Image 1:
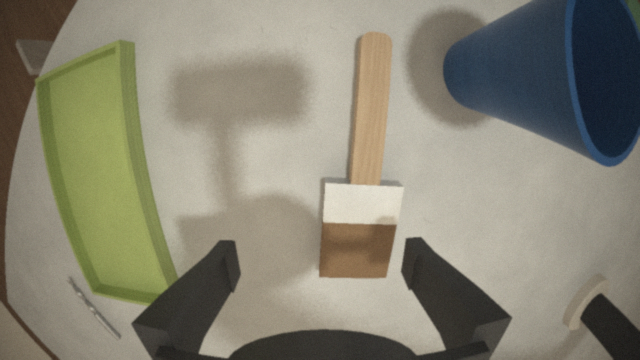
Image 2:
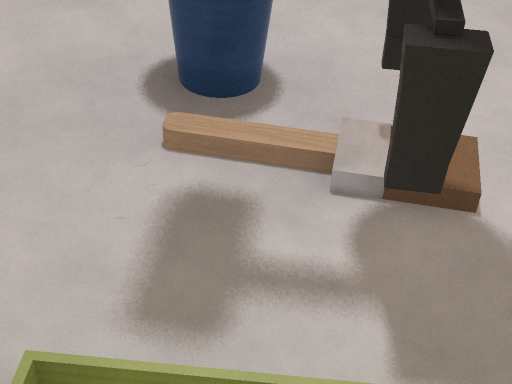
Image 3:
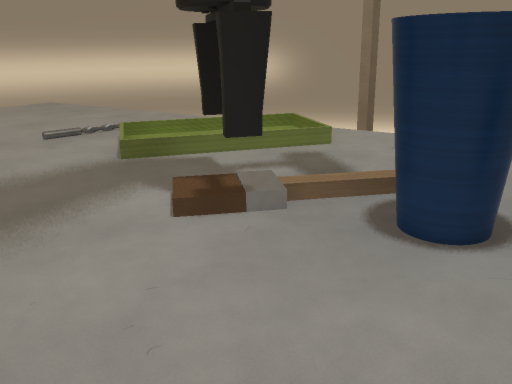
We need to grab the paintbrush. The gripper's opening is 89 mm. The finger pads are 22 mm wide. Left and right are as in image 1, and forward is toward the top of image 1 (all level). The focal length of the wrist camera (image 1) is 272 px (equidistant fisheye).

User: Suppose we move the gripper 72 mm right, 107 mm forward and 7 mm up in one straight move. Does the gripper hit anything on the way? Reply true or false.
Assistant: true

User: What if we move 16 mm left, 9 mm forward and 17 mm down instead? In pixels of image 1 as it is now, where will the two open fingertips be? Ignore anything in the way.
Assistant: (217, 227) and (369, 227)

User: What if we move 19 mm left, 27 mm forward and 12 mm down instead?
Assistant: (206, 203) and (368, 202)
